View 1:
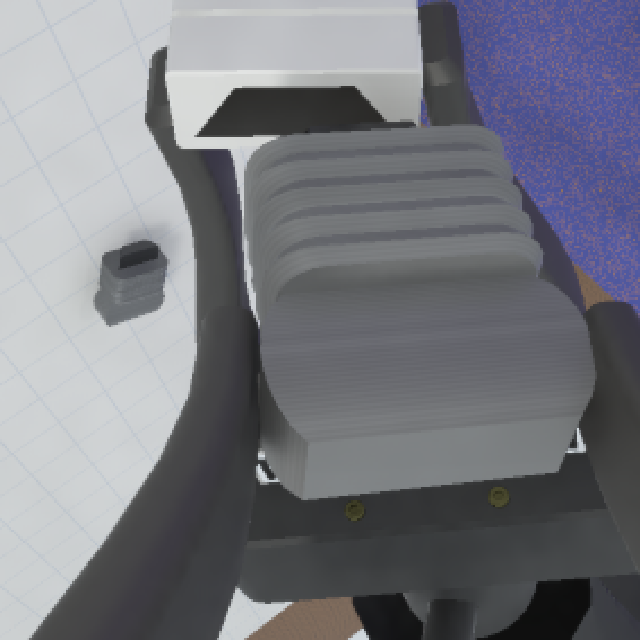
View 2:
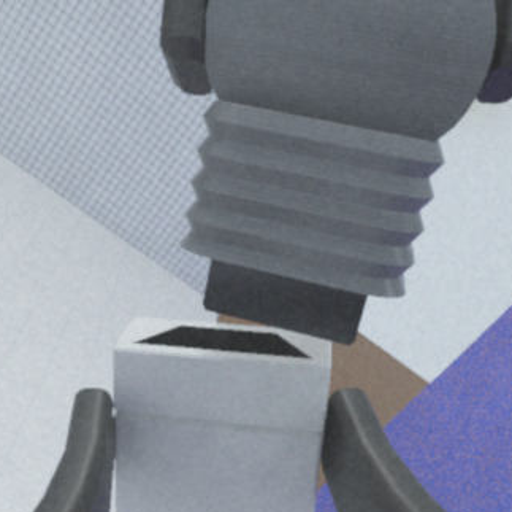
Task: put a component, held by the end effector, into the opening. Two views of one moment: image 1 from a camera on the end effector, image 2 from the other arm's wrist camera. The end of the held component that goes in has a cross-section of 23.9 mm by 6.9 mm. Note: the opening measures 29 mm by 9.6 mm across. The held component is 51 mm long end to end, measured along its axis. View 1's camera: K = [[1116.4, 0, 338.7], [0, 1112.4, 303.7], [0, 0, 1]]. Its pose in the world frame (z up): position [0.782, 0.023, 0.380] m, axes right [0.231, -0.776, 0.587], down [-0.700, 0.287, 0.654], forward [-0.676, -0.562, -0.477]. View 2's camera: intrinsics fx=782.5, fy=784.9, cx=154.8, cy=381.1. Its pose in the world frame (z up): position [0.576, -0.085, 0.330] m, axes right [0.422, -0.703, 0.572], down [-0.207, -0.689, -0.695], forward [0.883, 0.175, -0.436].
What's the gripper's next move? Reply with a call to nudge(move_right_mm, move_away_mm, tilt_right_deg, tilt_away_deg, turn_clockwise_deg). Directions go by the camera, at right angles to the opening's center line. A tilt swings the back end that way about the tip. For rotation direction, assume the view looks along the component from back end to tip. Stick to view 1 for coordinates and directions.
nudge(-8.6, -1.4, -8, 4, -5)
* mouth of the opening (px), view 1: (295,112)
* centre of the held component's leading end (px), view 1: (358,141)
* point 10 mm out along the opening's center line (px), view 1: (295,166)
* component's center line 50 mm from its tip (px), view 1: (438,453)
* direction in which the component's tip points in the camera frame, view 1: [-0.16, -0.77, 0.61]
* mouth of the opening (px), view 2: (224,339)
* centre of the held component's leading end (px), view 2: (278,321)
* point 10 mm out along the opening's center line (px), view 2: (227,280)
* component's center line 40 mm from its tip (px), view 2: (344,49)
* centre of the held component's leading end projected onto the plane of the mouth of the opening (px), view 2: (276,347)
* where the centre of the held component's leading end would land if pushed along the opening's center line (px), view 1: (358,118)
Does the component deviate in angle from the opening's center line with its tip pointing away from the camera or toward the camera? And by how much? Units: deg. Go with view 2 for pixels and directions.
toward, 3.2°
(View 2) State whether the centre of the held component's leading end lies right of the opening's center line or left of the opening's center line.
right
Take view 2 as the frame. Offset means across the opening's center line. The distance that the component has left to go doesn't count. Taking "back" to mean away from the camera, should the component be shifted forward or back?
back
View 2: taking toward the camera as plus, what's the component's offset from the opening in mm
+2 mm
